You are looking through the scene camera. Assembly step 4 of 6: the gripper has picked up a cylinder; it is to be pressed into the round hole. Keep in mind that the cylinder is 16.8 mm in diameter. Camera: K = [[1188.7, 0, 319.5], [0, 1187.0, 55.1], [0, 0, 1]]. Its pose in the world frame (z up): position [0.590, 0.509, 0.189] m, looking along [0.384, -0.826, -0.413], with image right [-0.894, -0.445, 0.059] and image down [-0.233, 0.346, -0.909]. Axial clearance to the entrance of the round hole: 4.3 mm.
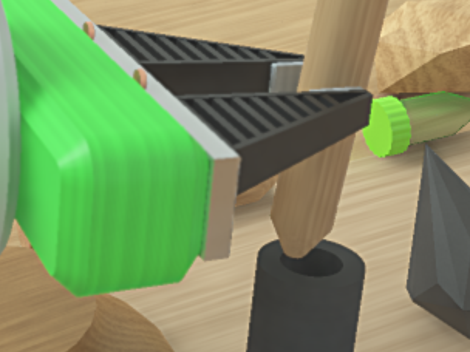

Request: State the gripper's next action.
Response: Tilt the cylinder's tail end 5 degrees left and 6 degrees to the far side, pivoting on its tip. Move the cylinder 4.9 mm right and 4.2 mm to the far side. Then guide it straight in.
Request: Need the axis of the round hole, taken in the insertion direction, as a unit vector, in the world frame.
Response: [0.00, 0.14, -0.99]
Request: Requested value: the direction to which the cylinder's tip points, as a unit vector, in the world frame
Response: [0.12, 0.07, -0.99]
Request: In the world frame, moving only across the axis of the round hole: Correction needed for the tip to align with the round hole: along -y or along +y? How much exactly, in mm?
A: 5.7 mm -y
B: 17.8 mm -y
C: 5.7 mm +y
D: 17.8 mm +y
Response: A
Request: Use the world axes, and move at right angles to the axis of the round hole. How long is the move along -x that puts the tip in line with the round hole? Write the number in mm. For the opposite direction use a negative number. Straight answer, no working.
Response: 2.8
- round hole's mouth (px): [311, 261]
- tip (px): [294, 251]
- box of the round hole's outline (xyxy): [280, 246, 342, 276]
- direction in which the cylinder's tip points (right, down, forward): [-0.20, 0.89, 0.40]
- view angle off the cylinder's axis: 57 degrees
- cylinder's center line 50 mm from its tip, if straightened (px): [316, 73]
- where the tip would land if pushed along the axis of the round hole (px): [292, 266]
